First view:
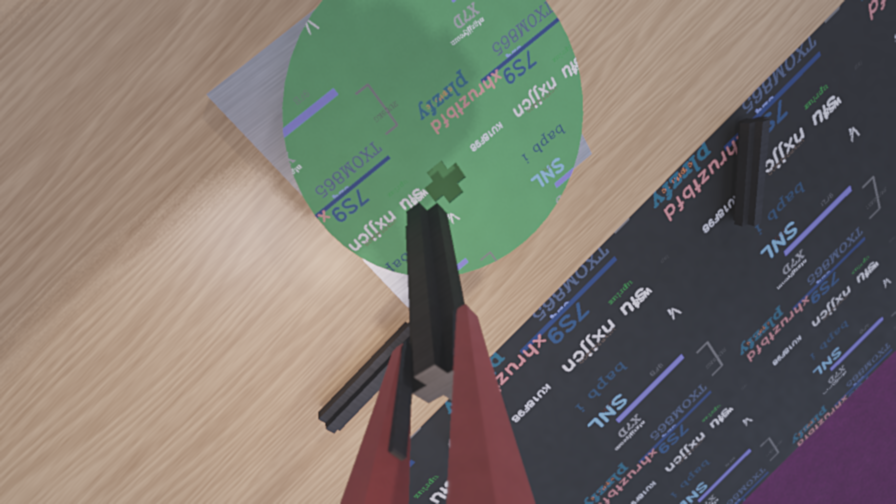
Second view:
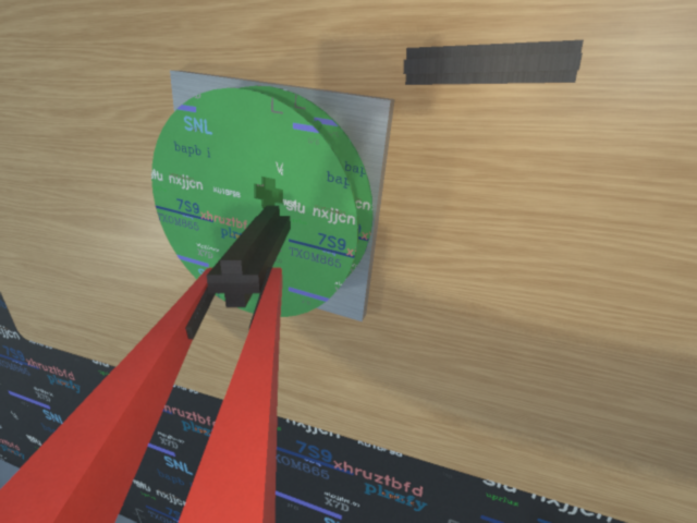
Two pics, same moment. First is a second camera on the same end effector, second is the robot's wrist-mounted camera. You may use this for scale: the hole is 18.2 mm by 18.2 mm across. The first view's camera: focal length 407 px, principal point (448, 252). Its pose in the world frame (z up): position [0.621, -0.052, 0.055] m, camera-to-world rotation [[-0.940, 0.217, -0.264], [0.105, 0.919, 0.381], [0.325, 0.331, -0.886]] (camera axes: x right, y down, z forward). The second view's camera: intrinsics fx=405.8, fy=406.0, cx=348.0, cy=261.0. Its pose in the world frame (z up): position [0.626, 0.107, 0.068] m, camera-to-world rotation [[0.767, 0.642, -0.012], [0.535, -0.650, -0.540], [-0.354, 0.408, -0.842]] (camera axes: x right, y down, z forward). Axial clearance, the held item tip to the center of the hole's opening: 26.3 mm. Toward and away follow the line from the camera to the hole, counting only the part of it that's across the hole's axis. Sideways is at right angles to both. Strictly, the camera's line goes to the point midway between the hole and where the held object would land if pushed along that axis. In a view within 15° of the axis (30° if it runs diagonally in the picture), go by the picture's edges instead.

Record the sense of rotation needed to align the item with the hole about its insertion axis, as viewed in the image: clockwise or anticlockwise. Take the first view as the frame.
clockwise
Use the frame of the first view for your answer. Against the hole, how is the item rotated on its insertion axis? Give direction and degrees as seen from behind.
Anticlockwise 6°
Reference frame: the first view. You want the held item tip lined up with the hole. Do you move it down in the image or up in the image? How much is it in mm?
Up, 8.6 mm
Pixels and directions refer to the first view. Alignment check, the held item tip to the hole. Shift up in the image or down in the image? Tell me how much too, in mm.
Up, 8.6 mm
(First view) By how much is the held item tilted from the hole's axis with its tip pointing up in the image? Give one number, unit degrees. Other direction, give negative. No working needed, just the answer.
17
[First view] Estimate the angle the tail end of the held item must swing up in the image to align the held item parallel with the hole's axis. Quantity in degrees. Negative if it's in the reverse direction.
17
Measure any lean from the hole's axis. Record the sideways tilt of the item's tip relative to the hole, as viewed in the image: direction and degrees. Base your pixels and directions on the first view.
Right, 12°
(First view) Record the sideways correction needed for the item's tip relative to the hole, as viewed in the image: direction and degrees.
Left, 12°
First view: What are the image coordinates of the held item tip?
(426, 219)
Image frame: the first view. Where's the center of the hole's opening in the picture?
(445, 182)
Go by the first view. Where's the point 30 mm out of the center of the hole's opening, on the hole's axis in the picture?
(470, 196)
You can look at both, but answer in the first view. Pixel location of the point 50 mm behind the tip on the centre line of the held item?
(437, 315)
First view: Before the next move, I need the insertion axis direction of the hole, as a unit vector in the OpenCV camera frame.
[-0.32, -0.33, 0.89]
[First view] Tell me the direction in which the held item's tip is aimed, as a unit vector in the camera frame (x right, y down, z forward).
[-0.11, -0.61, 0.78]
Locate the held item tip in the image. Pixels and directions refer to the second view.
(273, 222)
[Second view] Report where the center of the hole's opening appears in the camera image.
(268, 194)
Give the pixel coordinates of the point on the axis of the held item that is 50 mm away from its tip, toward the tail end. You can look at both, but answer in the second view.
(250, 258)
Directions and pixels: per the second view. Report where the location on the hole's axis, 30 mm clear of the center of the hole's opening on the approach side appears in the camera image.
(235, 210)
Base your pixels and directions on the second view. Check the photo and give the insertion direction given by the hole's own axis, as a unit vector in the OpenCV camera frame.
[0.35, -0.41, 0.84]
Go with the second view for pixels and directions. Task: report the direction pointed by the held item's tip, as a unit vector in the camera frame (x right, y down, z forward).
[0.00, -0.36, 0.93]
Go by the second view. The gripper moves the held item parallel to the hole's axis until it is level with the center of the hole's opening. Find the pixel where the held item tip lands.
(299, 205)
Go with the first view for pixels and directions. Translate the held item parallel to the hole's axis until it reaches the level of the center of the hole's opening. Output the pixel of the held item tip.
(409, 204)
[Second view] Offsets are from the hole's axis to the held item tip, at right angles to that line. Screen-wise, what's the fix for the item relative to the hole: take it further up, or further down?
Take it further up on the screen.
